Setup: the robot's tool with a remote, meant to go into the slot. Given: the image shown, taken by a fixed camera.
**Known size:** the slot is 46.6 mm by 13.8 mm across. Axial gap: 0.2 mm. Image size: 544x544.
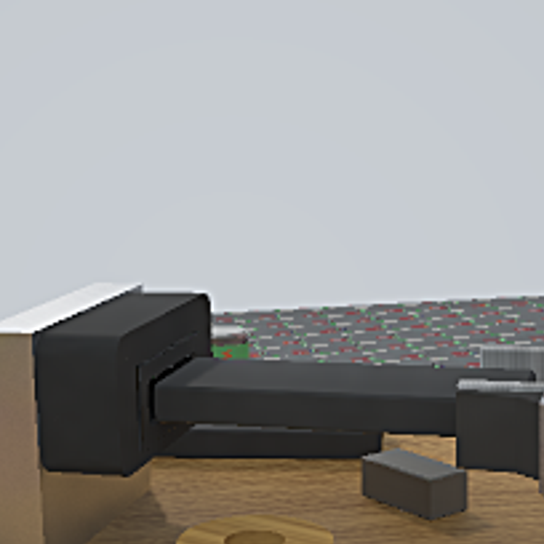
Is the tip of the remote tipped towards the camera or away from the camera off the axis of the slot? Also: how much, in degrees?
0.0°

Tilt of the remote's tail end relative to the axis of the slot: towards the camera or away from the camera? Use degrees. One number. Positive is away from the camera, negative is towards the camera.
0.0

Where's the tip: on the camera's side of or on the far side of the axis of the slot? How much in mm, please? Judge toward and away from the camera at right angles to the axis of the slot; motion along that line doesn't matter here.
Unclear from this view: probably between 7.0 mm to the camera's side and 5.0 mm to the far side. I'd look again from closer, or from another side.

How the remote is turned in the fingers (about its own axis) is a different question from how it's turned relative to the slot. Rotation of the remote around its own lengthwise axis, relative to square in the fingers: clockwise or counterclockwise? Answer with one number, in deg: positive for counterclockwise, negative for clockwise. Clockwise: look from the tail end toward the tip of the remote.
0.0

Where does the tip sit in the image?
(174, 387)

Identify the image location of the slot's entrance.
(173, 387)

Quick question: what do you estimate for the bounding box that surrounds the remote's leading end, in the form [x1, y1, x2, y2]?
[151, 360, 195, 417]

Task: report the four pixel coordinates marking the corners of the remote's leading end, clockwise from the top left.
(151, 388), (194, 360), (195, 387), (152, 417)

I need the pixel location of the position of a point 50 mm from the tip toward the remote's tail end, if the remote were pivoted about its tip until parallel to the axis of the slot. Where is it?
(315, 394)

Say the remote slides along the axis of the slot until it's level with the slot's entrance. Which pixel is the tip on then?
(173, 387)
